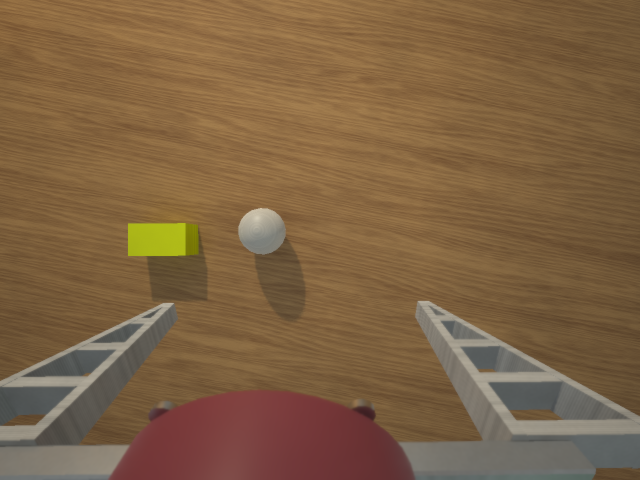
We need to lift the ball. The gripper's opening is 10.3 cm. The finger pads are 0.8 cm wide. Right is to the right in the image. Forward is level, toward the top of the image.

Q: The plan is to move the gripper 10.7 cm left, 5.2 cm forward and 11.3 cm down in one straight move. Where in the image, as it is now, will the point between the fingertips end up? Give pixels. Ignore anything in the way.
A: [187, 215]

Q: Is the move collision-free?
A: No.
